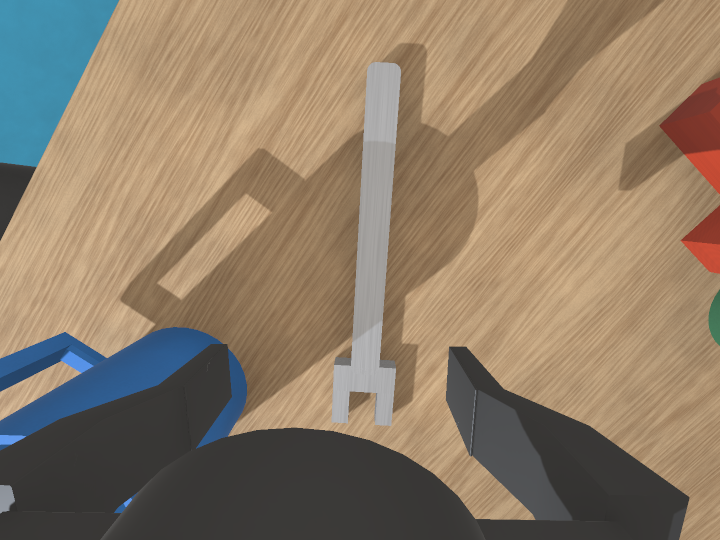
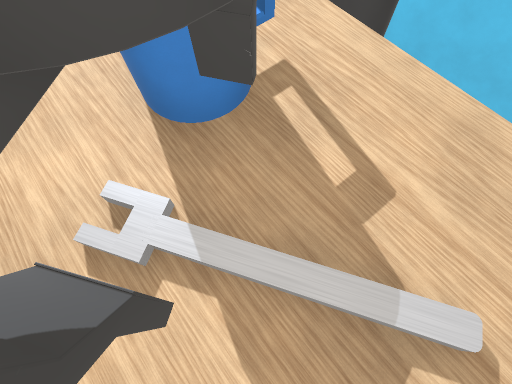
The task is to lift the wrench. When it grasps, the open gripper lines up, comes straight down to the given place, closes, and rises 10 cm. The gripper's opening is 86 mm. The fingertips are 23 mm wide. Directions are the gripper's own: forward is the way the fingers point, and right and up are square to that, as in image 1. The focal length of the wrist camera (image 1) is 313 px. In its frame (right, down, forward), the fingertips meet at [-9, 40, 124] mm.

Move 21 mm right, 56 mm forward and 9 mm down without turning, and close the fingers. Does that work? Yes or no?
No

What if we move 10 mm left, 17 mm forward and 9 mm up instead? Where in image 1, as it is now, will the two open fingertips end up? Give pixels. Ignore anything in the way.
[221, 332] and [414, 334]

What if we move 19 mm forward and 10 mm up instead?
[246, 330] and [437, 331]

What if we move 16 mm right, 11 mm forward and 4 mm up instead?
[278, 350] and [479, 352]

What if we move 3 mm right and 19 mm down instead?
[241, 414] and [452, 417]
